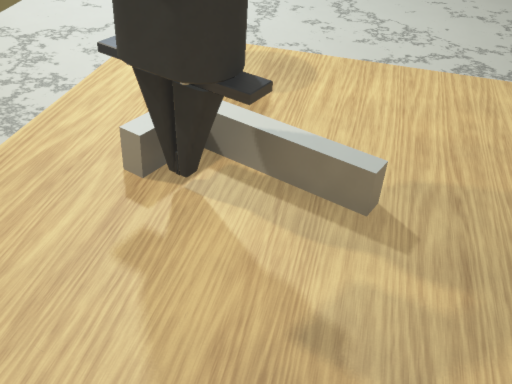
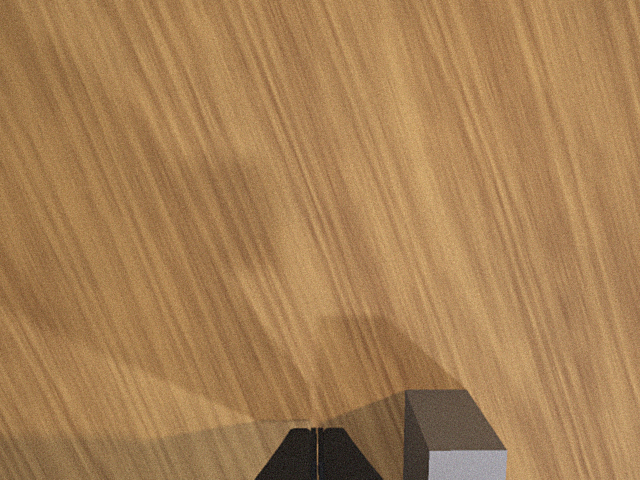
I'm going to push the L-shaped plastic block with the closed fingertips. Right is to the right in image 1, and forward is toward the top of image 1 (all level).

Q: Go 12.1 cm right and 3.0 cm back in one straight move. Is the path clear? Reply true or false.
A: false
